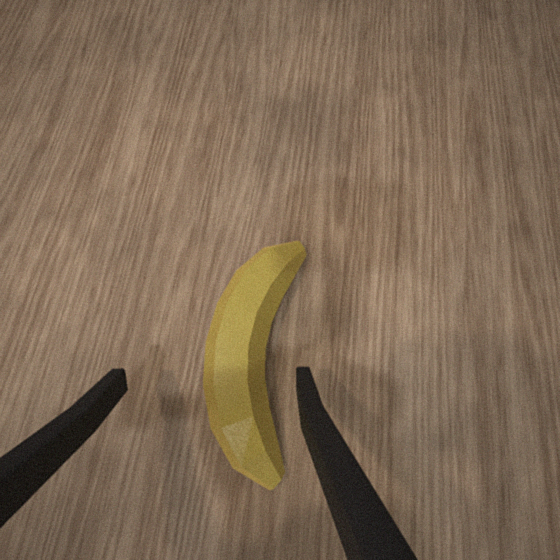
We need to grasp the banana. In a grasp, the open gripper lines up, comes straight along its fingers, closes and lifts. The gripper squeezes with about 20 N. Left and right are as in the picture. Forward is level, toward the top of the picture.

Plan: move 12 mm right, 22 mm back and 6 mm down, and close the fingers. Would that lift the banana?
No.

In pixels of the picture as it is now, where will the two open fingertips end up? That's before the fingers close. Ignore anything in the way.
(152, 430) and (322, 428)

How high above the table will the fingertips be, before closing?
25 mm

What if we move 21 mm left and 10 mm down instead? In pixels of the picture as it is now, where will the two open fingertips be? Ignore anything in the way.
(91, 380) and (250, 378)

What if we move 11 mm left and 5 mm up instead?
(95, 380) and (272, 378)

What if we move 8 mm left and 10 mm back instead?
(104, 404) and (277, 401)

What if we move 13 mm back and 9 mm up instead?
(112, 412) and (297, 410)

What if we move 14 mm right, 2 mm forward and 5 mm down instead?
(162, 374) and (324, 373)

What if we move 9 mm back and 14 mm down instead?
(137, 397) and (294, 395)
